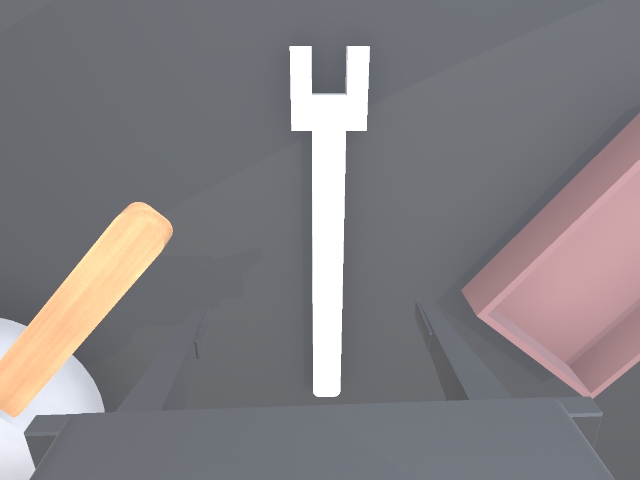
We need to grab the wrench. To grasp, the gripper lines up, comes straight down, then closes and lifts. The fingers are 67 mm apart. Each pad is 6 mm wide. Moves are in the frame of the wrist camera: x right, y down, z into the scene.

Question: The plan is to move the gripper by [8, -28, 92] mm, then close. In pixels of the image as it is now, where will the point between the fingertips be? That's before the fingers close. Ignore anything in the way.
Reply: [331, 231]

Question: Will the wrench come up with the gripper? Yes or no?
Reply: No

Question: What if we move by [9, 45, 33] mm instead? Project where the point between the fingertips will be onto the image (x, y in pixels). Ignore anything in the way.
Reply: [336, 412]

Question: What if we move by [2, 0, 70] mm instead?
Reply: [319, 290]
